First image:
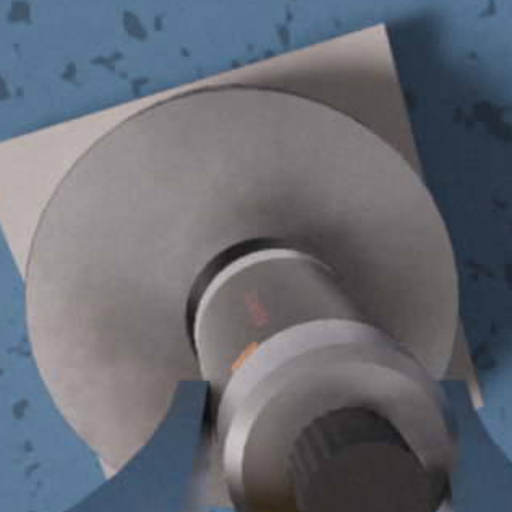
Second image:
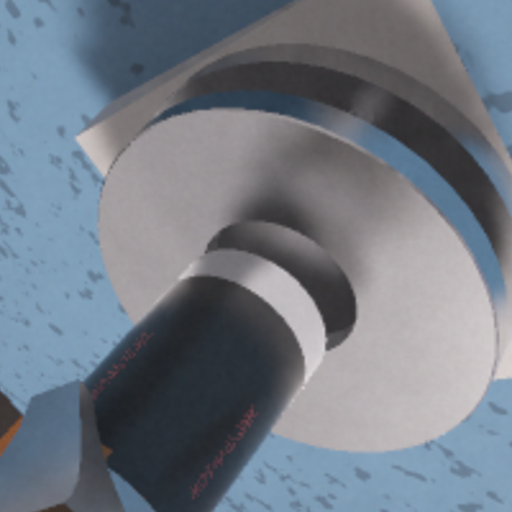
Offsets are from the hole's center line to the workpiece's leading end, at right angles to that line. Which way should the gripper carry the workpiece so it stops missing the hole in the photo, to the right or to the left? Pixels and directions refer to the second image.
It should carry it to the right.
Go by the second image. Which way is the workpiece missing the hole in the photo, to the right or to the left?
It's missing it to the left.
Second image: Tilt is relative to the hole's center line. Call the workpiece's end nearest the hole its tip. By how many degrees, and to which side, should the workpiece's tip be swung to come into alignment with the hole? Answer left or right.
4 degrees, left
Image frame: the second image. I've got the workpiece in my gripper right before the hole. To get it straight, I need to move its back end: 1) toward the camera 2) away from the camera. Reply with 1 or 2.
2
